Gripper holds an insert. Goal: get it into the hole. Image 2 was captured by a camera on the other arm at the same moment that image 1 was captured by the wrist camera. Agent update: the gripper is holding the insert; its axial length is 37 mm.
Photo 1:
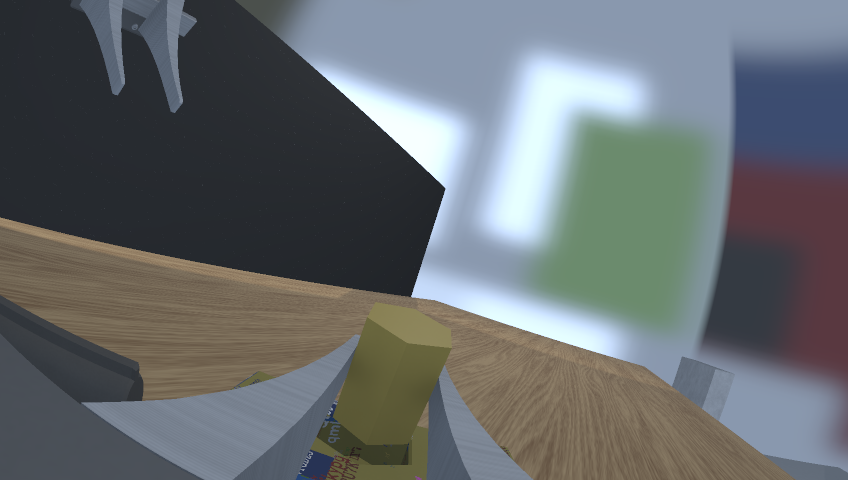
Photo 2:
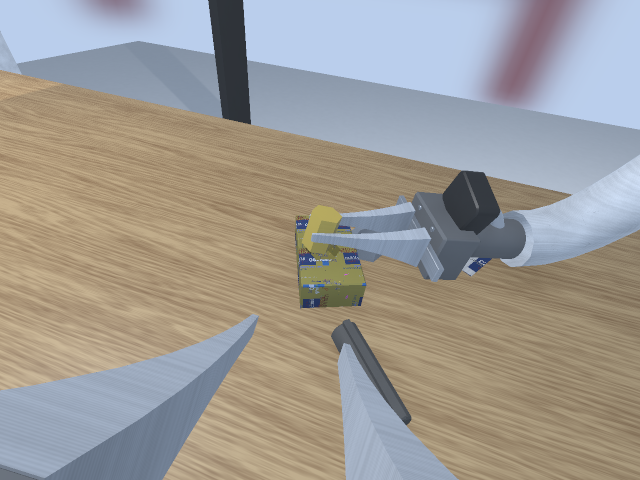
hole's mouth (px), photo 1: (364, 438)
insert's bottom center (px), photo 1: (373, 418)
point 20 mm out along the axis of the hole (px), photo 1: (382, 383)
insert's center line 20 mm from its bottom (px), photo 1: (392, 371)
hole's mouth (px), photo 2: (323, 248)
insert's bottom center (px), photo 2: (316, 244)
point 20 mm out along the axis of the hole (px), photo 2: (325, 233)
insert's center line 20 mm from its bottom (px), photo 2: (321, 228)
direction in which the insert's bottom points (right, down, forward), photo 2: [-0.29, 0.77, 0.57]
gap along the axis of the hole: 4.4 mm
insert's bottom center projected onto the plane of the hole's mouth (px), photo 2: (315, 247)
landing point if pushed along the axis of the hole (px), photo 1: (370, 429)
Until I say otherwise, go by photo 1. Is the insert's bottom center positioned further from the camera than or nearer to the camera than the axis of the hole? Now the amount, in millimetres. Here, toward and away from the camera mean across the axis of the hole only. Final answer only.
further, 7.7 mm
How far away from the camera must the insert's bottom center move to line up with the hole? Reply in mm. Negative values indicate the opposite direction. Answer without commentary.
-7.7
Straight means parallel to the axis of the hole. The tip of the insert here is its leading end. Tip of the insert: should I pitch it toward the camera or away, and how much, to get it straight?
Toward, 12.3°
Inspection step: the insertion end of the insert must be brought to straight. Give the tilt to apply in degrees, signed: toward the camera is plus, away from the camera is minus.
12.3°
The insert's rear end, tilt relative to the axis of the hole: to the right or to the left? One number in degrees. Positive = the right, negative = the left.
3.0
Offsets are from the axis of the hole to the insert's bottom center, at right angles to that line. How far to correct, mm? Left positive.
0.9 mm
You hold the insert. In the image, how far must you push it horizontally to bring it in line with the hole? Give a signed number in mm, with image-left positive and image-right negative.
+0.9 mm
